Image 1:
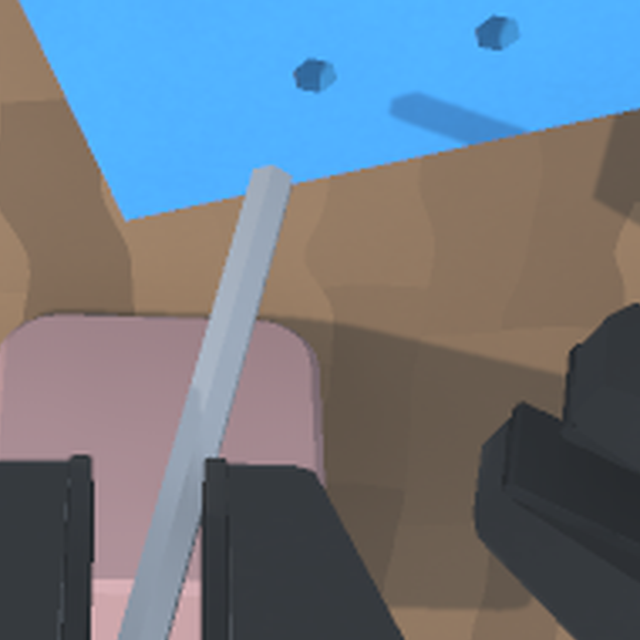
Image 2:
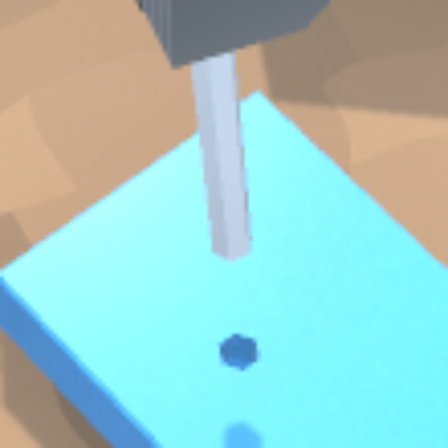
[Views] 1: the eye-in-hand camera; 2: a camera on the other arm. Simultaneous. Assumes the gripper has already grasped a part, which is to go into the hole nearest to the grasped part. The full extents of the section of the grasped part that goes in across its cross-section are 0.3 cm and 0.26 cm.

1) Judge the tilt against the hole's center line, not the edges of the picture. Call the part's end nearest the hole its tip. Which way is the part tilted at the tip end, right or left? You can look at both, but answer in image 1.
Right

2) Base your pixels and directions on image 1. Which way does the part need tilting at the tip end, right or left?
Left

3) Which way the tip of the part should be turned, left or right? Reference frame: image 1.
It should be turned to the left.

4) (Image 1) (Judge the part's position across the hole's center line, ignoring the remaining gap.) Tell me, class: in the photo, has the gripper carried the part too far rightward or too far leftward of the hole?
It has carried it too far leftward.

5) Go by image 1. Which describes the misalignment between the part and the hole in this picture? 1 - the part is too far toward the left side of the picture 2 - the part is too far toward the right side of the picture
1

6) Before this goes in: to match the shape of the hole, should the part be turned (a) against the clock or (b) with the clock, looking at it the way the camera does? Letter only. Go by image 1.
a

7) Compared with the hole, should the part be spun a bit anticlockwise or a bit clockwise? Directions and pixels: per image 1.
anticlockwise

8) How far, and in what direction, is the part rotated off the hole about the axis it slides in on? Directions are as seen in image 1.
19 degrees clockwise

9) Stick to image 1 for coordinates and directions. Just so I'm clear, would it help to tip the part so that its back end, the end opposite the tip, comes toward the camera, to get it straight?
Yes
